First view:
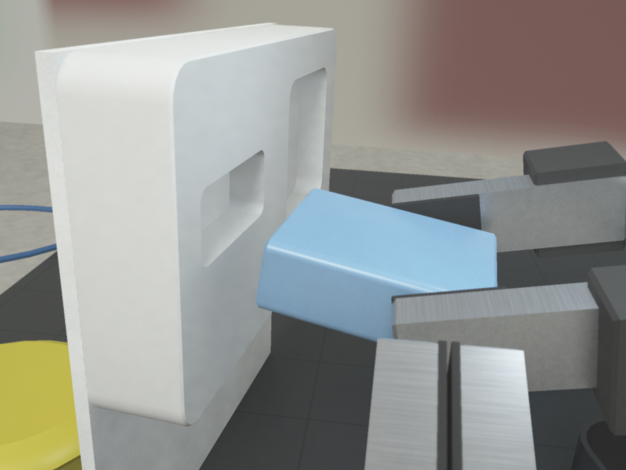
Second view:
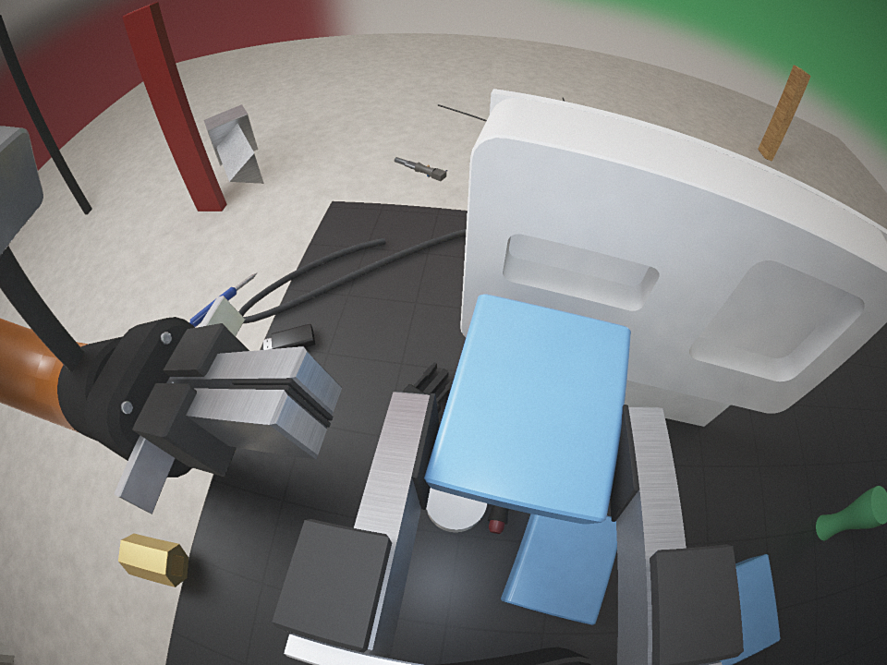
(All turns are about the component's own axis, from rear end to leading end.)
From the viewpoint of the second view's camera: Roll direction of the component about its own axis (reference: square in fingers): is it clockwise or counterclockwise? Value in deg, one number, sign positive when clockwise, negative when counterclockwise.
4
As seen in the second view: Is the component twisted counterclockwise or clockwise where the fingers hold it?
Clockwise
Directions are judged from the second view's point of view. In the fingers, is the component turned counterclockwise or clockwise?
Clockwise
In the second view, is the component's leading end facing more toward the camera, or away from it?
Away
